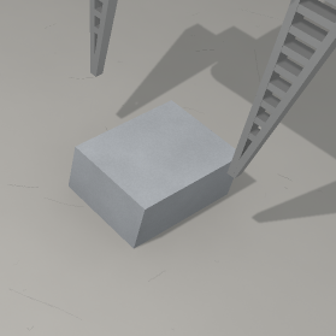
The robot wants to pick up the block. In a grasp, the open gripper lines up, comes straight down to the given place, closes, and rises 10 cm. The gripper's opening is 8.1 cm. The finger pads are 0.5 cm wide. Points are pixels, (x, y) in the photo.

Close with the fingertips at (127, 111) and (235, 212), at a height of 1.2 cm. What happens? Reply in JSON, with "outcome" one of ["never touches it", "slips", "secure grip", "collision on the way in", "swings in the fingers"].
{"outcome": "secure grip"}
